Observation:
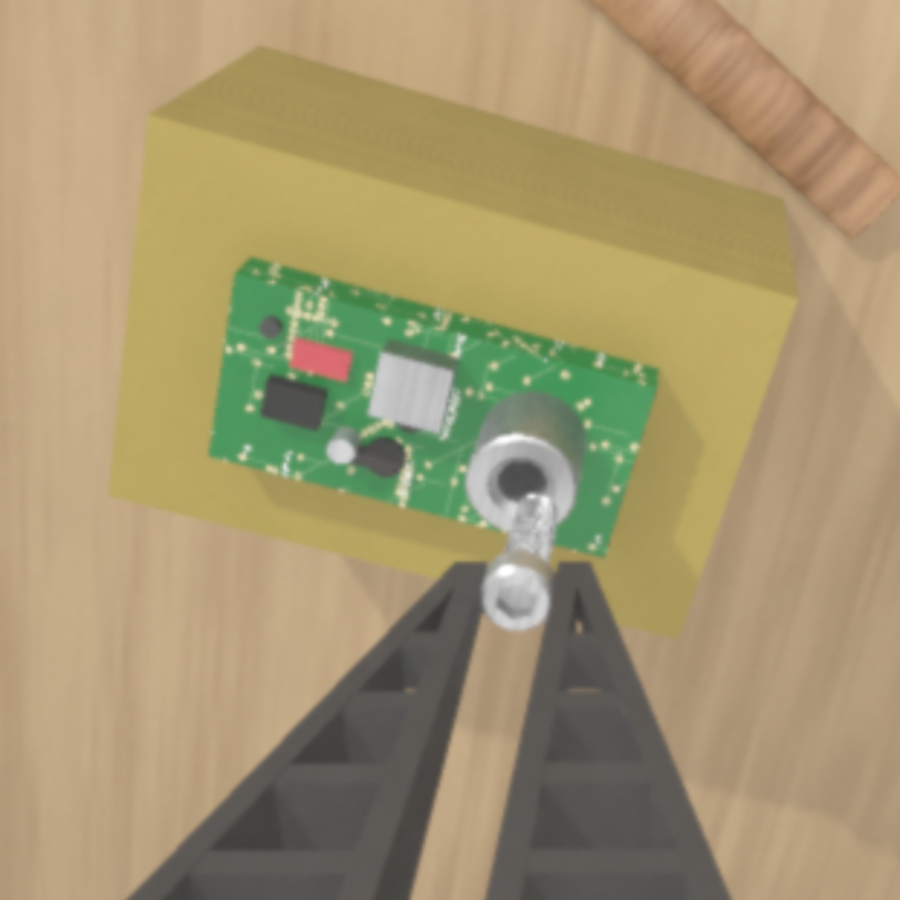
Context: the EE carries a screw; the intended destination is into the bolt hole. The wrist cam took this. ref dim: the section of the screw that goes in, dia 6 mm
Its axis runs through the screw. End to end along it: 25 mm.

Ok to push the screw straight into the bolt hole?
Not yet. Tilt the screw's back end 4° to the far side, pivoting on its tip. Move the screw 3.1 mm left and 1.2 mm to the near side. Then push it straight in.
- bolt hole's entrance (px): [521, 487]
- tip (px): [537, 511]
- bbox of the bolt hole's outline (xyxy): [496, 465, 545, 508]
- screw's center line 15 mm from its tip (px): [525, 561]
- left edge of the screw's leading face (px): [517, 506]
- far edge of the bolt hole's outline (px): [515, 508]
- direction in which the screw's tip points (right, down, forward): [0.00, -0.39, 0.92]

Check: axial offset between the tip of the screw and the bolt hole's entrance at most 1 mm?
no
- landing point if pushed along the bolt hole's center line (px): [540, 499]
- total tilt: 4°
